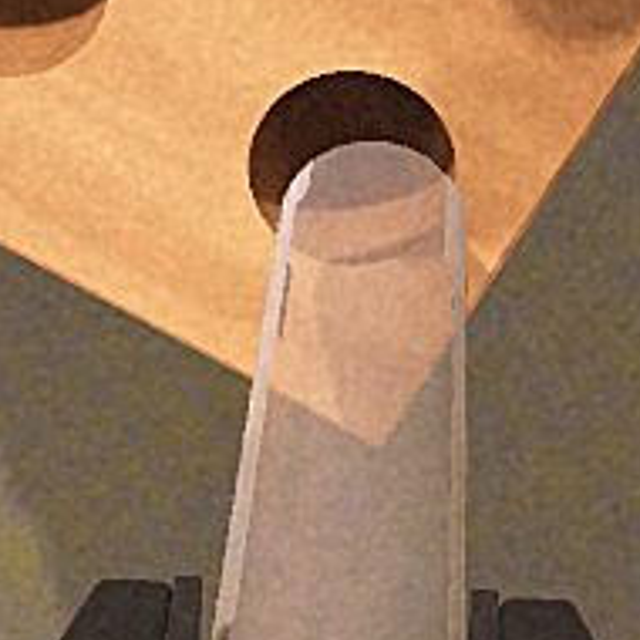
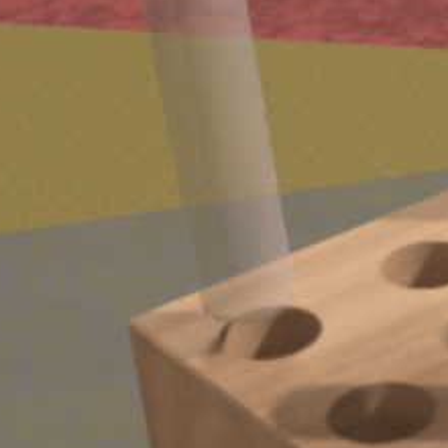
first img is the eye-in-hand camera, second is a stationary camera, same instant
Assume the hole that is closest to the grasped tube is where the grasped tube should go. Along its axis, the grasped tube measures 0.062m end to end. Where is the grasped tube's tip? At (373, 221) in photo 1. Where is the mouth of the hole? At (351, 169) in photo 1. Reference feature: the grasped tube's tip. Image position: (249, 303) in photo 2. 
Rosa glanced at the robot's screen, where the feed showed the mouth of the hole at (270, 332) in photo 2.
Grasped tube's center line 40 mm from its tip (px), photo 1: (345, 556)
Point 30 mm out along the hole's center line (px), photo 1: (336, 364)
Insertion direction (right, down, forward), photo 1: [0.03, -0.37, 0.93]
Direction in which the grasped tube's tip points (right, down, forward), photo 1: [0.05, -0.42, 0.91]
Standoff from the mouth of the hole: 5 mm
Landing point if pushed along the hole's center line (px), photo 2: (254, 336)
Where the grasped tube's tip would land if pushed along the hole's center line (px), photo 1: (375, 191)
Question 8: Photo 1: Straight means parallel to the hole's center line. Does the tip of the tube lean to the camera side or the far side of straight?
It leans to the camera side, by 3°.
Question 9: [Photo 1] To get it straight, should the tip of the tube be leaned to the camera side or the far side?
Lean it 3° to the far side.
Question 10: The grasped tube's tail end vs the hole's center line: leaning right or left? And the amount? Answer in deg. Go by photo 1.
Left, 1°
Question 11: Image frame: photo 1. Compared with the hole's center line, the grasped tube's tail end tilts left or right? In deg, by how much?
Left, 1°
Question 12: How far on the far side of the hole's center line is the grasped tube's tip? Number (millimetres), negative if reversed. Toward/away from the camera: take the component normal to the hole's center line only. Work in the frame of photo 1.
1
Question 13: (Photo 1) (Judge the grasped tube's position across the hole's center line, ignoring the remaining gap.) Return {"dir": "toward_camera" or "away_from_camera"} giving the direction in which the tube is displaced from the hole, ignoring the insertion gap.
{"dir": "away_from_camera"}
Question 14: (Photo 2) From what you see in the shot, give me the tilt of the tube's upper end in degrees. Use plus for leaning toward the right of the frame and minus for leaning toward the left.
-2°
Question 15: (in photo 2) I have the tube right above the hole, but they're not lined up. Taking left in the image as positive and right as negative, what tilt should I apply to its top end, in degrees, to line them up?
-2°
